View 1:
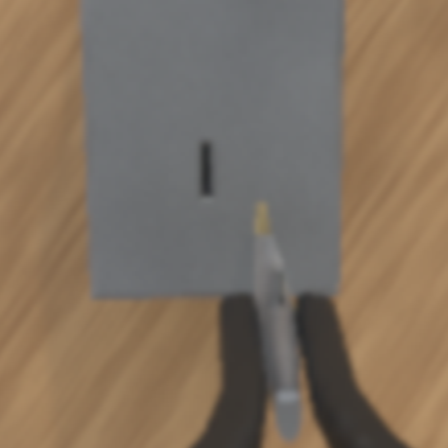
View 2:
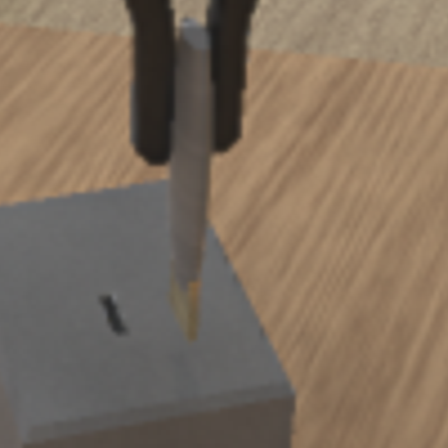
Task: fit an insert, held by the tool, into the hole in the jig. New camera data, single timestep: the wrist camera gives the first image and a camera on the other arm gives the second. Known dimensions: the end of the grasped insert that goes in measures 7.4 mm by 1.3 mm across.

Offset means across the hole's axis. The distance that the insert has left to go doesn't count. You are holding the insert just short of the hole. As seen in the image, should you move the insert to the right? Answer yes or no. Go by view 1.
No

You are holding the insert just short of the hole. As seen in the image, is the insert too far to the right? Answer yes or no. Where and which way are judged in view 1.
Yes

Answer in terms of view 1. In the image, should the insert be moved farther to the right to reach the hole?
No

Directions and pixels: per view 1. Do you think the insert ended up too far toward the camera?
No

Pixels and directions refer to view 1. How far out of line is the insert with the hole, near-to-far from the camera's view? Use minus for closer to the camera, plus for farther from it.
+8.7 mm

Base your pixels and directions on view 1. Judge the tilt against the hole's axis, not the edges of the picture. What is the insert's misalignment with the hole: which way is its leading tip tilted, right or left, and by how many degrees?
Right, 3.7 degrees

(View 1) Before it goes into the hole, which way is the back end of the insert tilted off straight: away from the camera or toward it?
The back end is tilted 4.2° away from the camera.
